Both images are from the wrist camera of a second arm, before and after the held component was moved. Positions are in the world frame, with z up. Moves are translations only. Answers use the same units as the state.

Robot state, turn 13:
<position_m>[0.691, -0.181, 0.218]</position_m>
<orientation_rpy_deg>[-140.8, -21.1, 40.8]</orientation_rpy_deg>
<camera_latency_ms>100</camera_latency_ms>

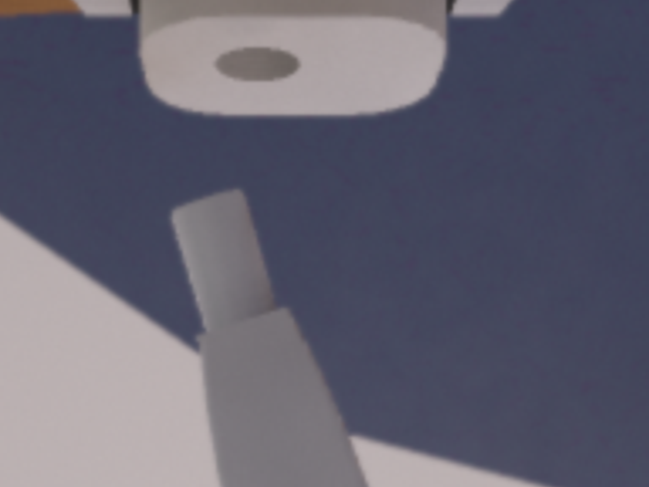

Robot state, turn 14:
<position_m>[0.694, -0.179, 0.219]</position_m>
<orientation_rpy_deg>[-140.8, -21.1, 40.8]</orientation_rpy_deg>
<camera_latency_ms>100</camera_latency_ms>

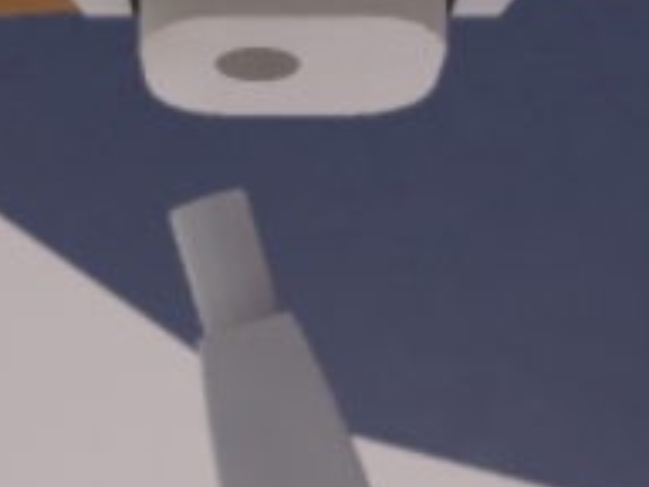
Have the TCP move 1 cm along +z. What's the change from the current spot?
[0.000, 0.000, 0.010]
